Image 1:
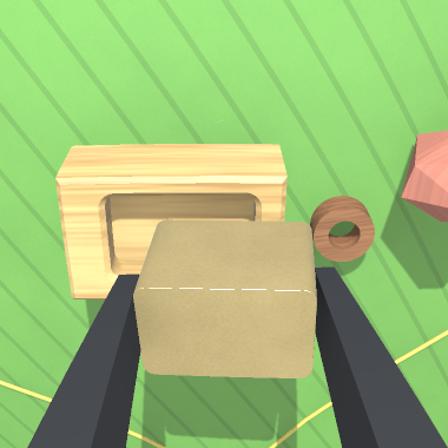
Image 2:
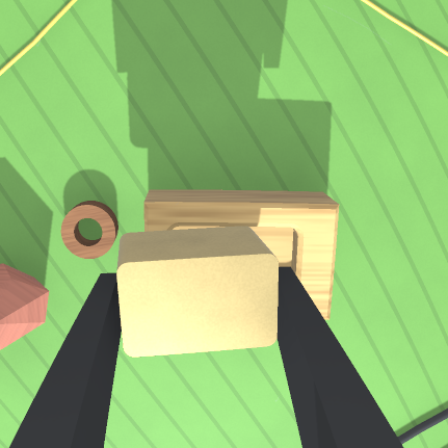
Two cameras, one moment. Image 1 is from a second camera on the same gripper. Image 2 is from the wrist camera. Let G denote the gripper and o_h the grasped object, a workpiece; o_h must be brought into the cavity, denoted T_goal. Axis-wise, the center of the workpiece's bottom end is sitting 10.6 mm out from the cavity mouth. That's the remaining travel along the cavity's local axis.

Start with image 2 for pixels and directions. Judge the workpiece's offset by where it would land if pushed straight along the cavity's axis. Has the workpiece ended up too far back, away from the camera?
No

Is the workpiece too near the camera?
Yes

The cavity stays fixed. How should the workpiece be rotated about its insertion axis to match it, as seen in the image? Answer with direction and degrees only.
clockwise 2 degrees

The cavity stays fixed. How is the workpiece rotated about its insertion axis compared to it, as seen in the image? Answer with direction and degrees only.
counterclockwise 2 degrees

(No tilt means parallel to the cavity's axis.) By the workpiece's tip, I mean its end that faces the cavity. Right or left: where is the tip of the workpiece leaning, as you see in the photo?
left

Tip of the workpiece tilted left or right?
Left
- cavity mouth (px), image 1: (180, 240)
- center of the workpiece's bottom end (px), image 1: (234, 262)
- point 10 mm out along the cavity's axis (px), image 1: (179, 256)
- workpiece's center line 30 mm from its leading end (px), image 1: (227, 319)
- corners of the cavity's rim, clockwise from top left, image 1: (103, 198), (256, 197), (253, 279), (111, 280)
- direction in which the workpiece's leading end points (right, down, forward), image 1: [0.06, -0.56, 0.83]
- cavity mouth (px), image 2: (234, 267)
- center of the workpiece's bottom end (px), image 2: (188, 270)
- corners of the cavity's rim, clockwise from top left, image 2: (169, 227), (299, 228), (294, 305), (170, 305)
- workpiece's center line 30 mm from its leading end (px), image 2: (197, 298)
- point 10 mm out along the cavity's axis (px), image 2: (236, 275)
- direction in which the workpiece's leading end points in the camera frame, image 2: [-0.12, -0.31, 0.94]
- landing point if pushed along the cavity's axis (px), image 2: (188, 261)
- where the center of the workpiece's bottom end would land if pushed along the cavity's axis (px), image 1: (233, 246)
